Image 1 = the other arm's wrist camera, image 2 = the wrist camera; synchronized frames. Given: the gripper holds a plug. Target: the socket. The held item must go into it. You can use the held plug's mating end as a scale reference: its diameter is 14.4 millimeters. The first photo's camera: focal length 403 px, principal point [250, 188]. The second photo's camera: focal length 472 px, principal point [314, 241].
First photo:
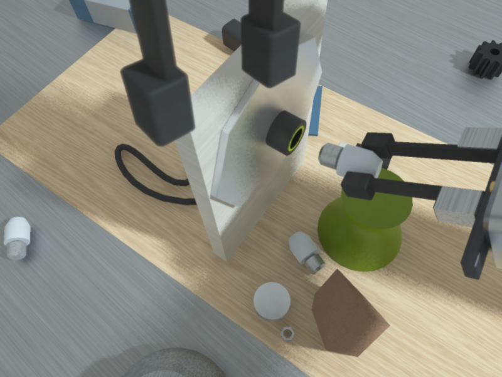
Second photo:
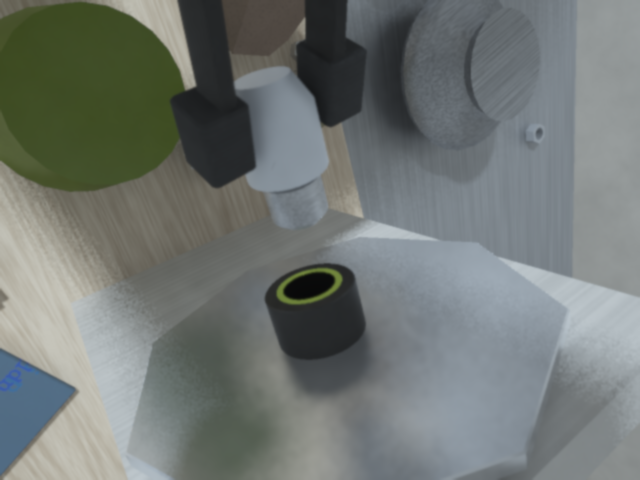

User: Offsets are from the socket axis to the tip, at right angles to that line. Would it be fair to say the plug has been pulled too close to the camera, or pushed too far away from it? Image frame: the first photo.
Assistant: pulled

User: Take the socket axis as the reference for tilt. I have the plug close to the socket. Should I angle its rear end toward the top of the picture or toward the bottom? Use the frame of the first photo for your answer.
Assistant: Bottom

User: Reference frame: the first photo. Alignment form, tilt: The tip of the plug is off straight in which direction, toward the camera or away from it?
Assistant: The tip is off straight by 5° away from the camera.

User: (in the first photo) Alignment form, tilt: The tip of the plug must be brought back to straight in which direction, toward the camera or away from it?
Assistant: The tip must be brought back 5° toward the camera.

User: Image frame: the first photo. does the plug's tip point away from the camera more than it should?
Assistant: yes
